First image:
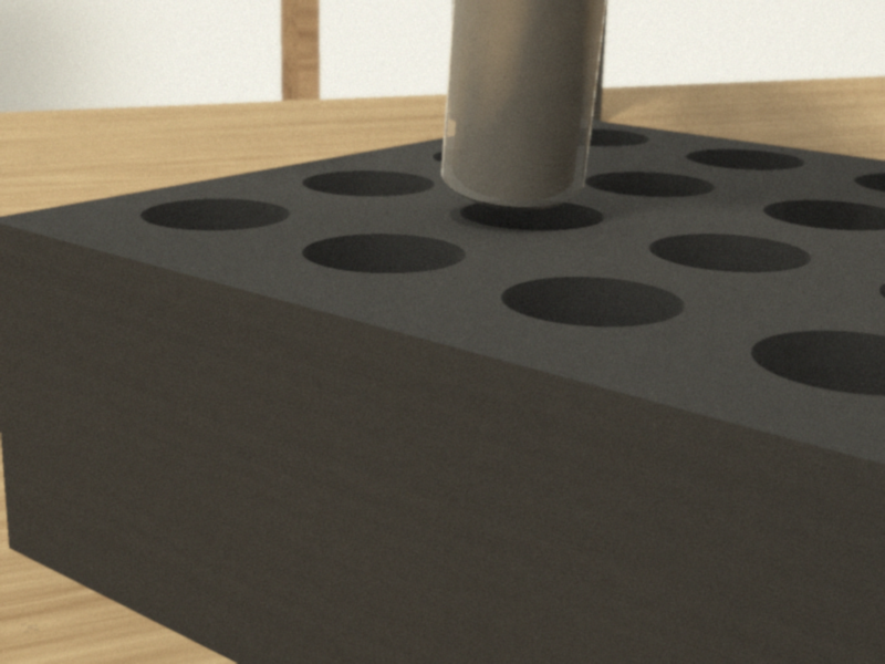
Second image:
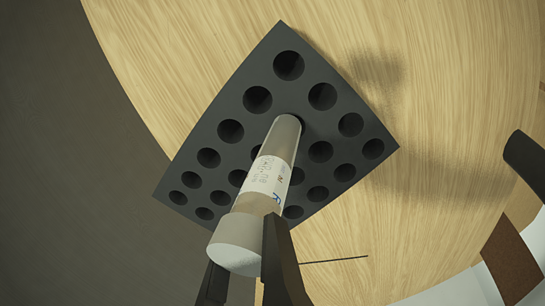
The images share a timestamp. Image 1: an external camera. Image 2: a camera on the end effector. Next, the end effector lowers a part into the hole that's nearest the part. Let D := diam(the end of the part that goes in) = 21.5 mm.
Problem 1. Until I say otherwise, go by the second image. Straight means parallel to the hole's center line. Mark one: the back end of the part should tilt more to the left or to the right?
right
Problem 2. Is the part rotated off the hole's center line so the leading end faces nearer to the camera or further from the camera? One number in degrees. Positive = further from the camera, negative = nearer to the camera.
0
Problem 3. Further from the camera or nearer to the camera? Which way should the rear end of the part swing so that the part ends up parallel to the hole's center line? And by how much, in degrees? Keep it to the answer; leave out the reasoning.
0°
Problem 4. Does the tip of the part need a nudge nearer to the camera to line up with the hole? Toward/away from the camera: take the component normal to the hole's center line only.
no
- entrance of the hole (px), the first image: (531, 214)
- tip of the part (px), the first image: (512, 183)
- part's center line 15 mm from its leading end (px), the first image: (521, 88)
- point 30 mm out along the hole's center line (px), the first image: (540, 15)
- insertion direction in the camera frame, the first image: [-0.02, 0.96, 0.30]
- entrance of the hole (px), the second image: (291, 127)
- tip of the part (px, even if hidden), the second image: (287, 126)
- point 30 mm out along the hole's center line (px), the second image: (294, 147)
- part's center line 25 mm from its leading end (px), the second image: (281, 144)
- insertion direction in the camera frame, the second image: [0.01, -0.53, 0.85]
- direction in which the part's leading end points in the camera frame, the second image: [0.22, -0.55, 0.81]
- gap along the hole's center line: 5 mm
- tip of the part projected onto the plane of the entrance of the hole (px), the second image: (286, 123)
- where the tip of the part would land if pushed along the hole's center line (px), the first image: (510, 219)
